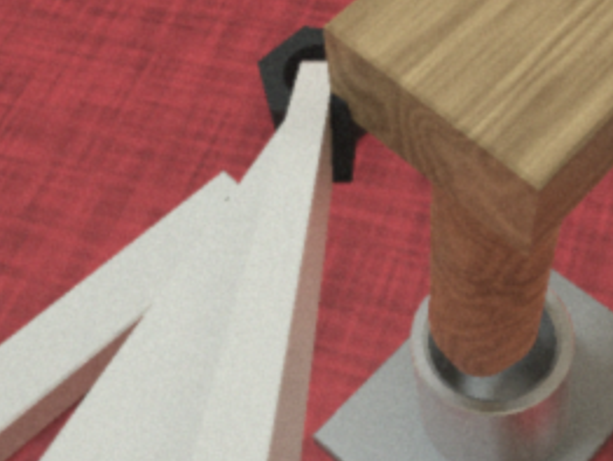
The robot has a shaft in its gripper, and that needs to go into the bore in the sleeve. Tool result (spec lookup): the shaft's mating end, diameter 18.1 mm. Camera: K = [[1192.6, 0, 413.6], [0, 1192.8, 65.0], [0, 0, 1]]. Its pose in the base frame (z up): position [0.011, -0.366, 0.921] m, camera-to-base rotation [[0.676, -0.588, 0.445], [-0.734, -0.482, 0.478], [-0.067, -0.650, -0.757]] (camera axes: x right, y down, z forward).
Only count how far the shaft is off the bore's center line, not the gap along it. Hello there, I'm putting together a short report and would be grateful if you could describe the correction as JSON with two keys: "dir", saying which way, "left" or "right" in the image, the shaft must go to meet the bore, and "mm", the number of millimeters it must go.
{"dir": "right", "mm": 2}
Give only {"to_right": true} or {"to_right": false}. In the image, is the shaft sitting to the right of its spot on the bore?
{"to_right": false}
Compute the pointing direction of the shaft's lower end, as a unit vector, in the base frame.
[0.02, 0.11, -0.99]
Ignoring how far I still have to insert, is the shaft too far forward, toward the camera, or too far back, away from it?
It's too far forward.
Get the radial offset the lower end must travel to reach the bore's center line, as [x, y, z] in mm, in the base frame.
[2.8, -0.1, 0.0]
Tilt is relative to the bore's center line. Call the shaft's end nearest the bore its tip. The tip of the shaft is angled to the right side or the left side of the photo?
It is angled to the left side.
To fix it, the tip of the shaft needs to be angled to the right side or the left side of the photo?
It needs to be angled to the right side.
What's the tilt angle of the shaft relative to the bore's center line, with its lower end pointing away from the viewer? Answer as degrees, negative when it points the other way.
5
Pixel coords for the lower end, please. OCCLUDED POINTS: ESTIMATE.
[480, 343]
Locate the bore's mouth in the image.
[491, 336]
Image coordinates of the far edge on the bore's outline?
[489, 280]
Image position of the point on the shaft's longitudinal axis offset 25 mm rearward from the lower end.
[488, 280]
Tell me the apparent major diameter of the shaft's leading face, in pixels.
70
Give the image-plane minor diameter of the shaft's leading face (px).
66
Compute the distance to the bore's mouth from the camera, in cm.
21.2 cm
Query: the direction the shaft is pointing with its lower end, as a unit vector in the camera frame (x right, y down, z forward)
[0.00, 0.58, 0.82]
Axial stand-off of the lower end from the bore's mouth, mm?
2 mm
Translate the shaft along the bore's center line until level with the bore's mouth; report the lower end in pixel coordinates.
[481, 347]
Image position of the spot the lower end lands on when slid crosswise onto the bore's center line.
[491, 332]
